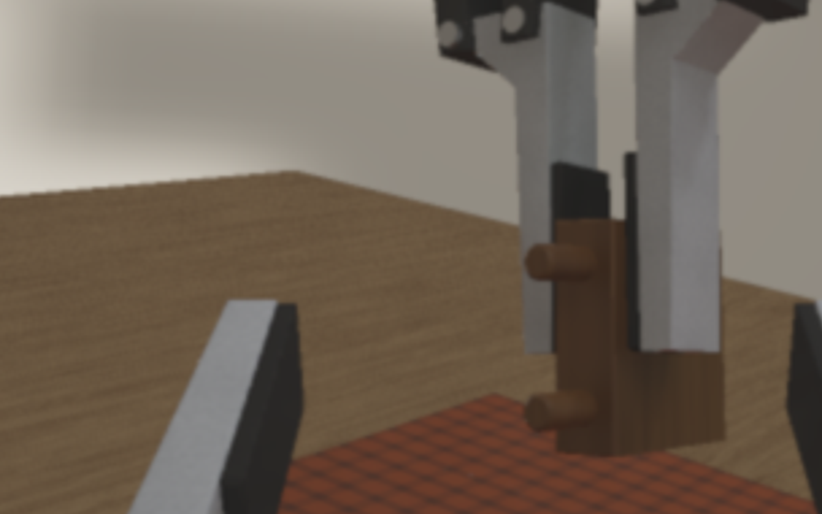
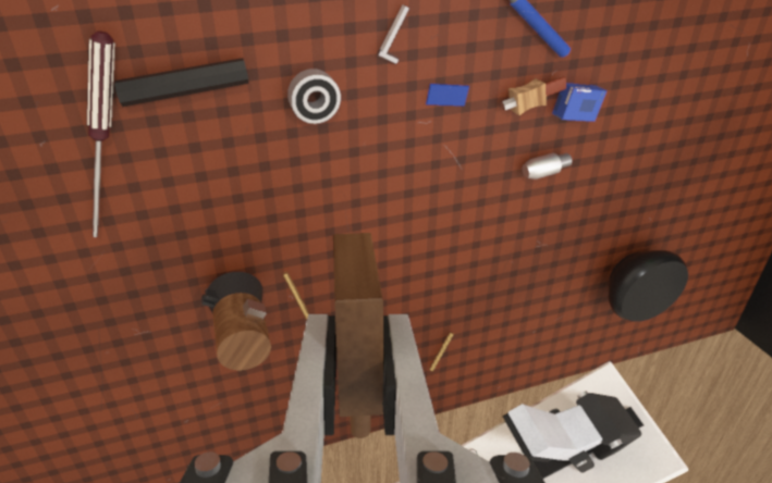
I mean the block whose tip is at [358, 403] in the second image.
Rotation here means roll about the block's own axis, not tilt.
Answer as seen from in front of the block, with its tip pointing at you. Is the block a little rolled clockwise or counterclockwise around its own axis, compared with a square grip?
Clockwise
